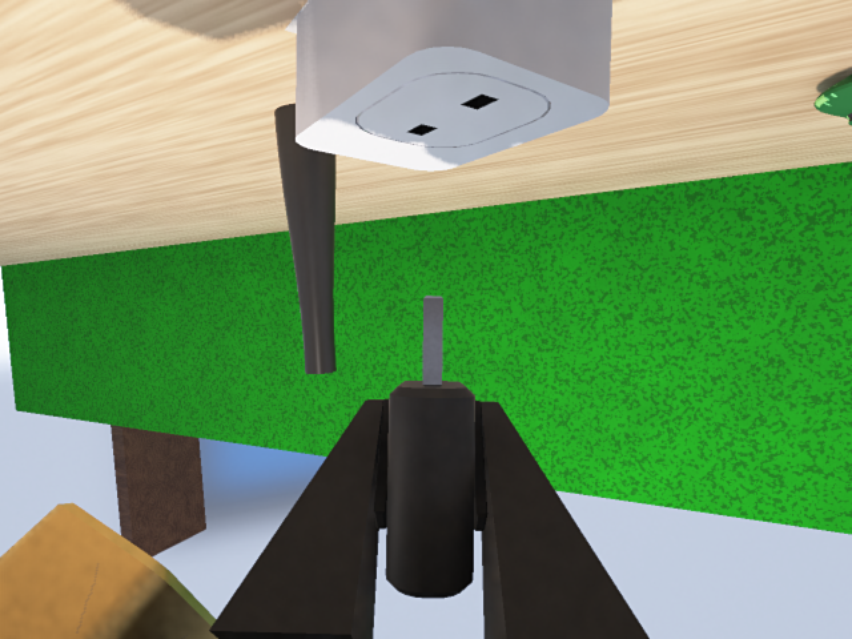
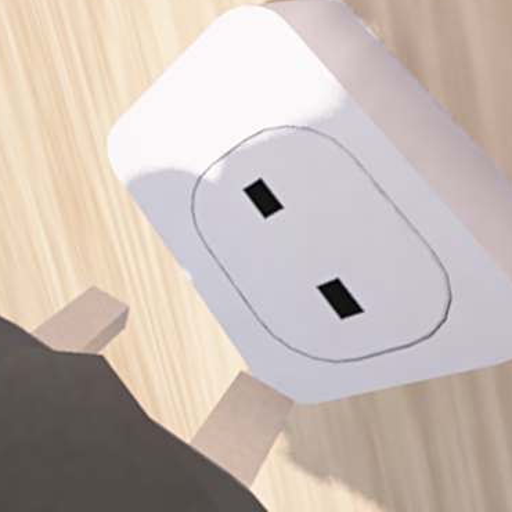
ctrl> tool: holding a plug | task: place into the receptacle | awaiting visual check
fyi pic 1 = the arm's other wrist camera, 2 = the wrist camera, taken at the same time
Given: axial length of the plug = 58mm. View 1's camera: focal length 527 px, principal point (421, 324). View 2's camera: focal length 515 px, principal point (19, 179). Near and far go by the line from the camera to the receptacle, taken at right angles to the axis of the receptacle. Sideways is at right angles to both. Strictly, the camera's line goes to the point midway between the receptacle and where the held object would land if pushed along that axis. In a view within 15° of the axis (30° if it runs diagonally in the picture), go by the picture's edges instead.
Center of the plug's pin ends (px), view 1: (433, 303)
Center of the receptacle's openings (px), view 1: (448, 117)
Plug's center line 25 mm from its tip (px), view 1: (431, 412)
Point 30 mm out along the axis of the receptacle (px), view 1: (445, 248)
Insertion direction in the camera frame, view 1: [0.02, -1.00, -0.03]
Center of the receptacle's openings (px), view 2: (300, 247)
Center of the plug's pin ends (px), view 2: (180, 345)
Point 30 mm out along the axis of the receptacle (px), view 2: (219, 315)
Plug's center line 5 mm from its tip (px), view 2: (161, 365)
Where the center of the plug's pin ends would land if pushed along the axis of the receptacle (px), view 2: (308, 237)
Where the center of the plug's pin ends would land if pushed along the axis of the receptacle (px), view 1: (437, 115)
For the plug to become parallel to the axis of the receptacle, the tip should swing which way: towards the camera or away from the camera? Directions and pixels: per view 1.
Towards
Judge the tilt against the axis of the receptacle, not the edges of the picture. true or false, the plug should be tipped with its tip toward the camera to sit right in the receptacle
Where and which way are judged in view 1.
true
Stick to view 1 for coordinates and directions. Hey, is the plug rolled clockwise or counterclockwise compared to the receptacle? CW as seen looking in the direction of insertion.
Counterclockwise
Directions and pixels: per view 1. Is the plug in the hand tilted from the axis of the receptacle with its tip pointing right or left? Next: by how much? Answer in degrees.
0 deg
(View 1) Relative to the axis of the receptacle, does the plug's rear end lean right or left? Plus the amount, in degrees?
0 deg
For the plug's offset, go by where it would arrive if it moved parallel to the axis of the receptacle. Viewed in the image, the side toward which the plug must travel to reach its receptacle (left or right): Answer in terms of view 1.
Right
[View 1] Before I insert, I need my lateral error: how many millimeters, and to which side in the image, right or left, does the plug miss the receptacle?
2.6 mm, left
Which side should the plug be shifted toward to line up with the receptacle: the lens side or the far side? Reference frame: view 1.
the far side
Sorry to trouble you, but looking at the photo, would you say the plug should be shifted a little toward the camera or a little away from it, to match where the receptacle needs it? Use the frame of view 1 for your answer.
away
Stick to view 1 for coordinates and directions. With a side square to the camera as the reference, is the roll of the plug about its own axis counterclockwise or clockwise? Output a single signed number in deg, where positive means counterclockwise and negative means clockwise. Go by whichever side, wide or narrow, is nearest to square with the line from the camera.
0
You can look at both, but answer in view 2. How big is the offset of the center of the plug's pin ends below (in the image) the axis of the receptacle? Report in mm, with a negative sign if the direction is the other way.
-0.3
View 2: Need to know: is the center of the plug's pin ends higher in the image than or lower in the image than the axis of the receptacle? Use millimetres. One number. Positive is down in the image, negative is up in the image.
-0.3
